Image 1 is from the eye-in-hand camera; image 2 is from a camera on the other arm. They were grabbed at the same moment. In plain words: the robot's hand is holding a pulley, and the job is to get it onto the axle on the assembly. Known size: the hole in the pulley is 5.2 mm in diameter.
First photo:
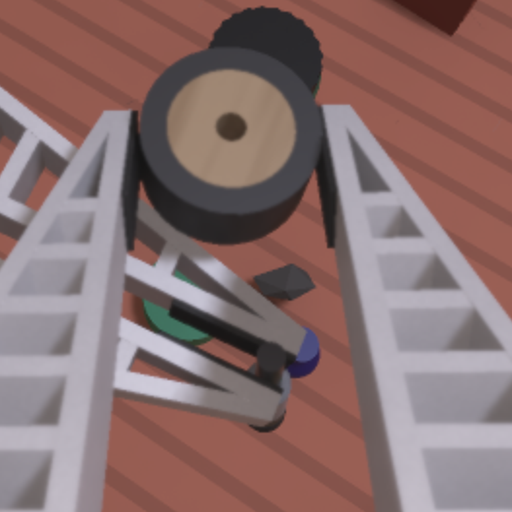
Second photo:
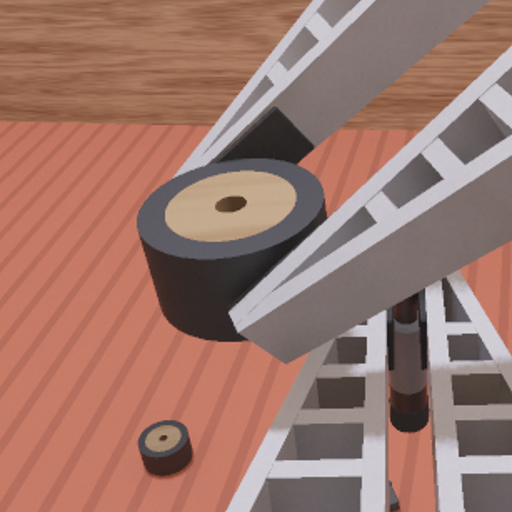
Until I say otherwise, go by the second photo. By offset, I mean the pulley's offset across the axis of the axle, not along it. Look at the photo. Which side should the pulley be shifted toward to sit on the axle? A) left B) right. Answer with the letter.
B
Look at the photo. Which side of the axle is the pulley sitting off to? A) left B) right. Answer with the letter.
A
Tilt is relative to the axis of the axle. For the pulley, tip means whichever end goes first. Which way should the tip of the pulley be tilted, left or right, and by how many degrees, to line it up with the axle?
Left, 2 degrees
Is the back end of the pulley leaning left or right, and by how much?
Left, 2°
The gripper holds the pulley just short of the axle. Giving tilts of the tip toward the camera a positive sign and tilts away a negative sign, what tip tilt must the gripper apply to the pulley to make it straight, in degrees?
-5°
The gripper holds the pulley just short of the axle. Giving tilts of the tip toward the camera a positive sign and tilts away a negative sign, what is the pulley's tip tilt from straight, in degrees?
+5°
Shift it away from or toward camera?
Away
